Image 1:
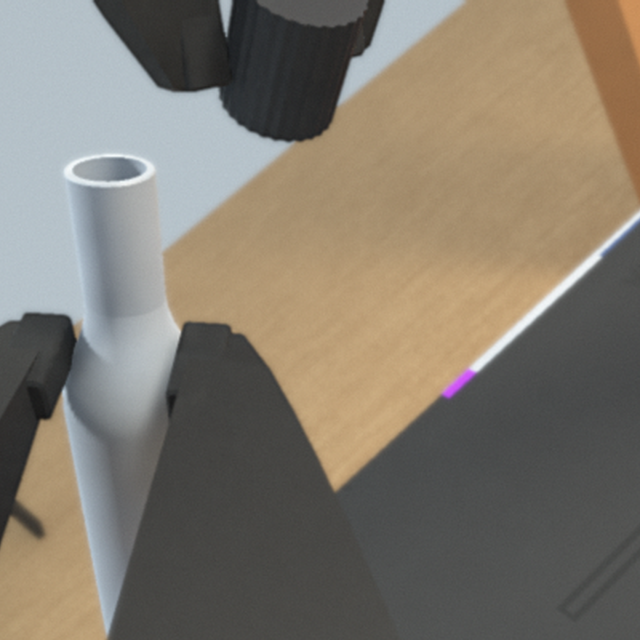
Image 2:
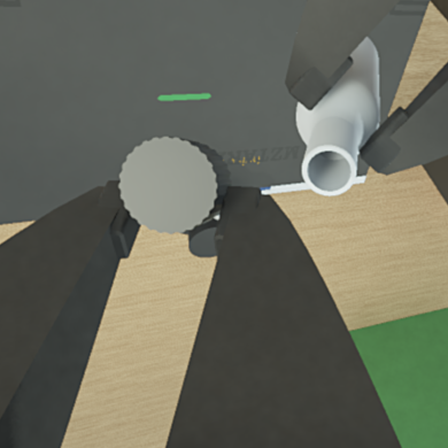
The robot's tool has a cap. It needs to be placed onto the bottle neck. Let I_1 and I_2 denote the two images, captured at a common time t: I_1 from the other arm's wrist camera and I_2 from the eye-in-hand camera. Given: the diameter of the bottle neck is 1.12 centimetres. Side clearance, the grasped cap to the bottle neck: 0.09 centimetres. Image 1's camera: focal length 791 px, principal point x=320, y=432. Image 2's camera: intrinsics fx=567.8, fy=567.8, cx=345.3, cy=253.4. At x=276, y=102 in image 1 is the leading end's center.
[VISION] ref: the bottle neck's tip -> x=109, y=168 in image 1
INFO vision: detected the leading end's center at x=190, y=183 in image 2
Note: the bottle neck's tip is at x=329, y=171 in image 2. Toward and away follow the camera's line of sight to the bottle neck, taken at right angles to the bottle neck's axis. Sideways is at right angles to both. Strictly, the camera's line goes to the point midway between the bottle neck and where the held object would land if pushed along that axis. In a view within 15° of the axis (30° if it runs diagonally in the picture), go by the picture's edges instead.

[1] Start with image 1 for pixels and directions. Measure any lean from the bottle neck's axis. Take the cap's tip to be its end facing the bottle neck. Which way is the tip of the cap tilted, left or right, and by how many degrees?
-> Left, 9 degrees
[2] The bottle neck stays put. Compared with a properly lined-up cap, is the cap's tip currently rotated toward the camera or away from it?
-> The tip is rotated 22° away from the camera.
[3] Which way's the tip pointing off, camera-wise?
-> Away from the camera.
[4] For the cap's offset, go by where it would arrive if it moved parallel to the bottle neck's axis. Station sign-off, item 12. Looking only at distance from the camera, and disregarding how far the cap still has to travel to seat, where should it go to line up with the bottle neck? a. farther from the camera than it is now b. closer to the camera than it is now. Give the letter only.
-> b
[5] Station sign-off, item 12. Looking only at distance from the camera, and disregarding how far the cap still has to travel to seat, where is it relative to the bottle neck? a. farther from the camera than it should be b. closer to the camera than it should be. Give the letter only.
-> a
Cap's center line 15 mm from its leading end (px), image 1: x=299, y=1
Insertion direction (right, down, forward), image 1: [-0.04, 0.79, 0.61]
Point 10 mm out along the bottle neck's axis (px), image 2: x=325, y=192
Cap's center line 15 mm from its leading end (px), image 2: x=171, y=185
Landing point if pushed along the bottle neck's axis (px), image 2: x=195, y=175
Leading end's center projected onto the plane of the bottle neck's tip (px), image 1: x=276, y=128
